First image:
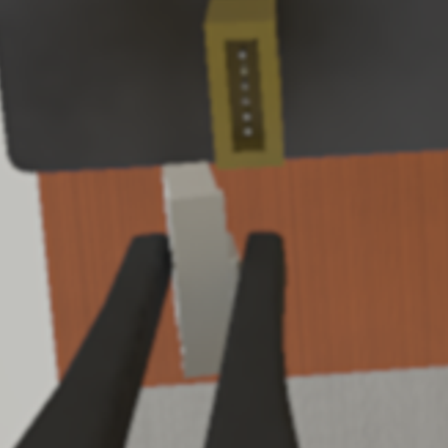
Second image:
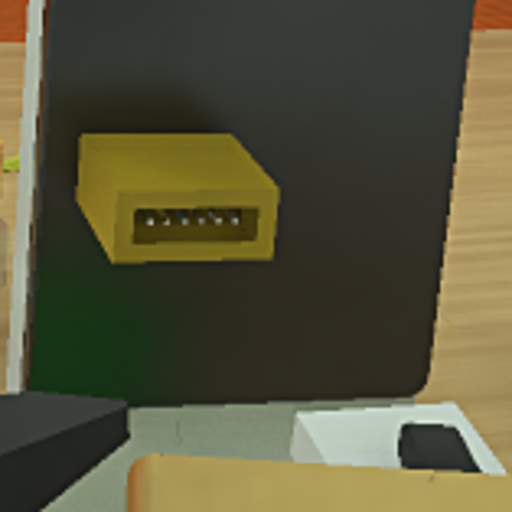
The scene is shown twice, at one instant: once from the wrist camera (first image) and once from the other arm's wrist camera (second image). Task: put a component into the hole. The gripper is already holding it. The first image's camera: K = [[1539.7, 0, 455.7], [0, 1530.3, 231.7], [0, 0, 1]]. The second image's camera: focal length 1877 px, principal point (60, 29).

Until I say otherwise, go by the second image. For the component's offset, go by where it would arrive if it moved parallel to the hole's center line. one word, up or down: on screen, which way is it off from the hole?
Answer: up
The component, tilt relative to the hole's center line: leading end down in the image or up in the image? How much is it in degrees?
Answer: up, 7°
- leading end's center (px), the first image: (191, 239)
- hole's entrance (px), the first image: (245, 96)
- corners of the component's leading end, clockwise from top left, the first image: (162, 165), (207, 161), (219, 310), (176, 315)
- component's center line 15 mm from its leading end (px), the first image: (200, 276)
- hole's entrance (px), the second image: (196, 225)
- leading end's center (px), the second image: (371, 426)
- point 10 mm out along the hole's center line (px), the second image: (215, 252)
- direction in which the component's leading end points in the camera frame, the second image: [-0.23, -0.39, 0.89]
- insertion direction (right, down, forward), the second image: [-0.20, -0.27, 0.94]
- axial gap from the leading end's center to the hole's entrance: 69.9 mm
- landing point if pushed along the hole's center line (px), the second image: (196, 192)
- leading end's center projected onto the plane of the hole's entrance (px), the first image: (213, 100)
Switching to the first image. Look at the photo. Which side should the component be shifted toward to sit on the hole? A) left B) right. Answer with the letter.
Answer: B
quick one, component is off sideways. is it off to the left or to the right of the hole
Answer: to the left
